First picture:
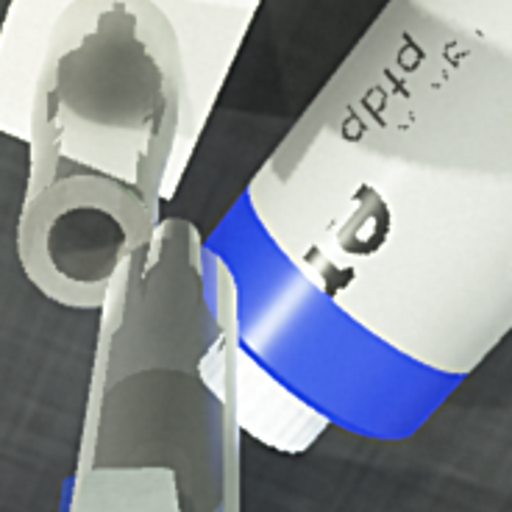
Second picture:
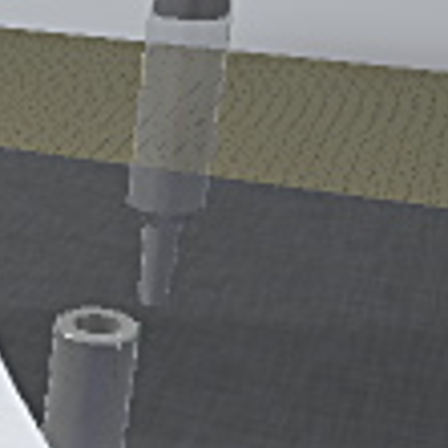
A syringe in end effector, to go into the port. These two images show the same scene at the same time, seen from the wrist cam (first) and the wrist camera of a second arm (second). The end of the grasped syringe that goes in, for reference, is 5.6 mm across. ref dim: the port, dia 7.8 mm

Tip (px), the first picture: (175, 241)
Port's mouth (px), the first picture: (86, 245)
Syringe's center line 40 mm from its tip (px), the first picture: (162, 423)
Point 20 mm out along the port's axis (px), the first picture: (74, 331)
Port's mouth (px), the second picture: (97, 324)
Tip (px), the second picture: (152, 300)
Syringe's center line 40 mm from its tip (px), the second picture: (188, 26)
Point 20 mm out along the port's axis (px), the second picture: (113, 199)
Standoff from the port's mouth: 3 mm
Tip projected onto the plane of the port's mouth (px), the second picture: (149, 320)
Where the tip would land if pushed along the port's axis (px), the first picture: (175, 227)
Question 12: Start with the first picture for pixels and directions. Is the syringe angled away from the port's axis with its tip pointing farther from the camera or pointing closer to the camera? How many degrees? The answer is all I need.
Farther, 2.0°
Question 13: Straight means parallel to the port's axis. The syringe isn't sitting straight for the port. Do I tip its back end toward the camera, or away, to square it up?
Away
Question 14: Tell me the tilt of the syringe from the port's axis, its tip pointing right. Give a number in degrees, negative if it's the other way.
1.1
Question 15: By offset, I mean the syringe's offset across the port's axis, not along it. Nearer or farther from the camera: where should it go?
farther
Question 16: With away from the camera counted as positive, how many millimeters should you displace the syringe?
3 mm
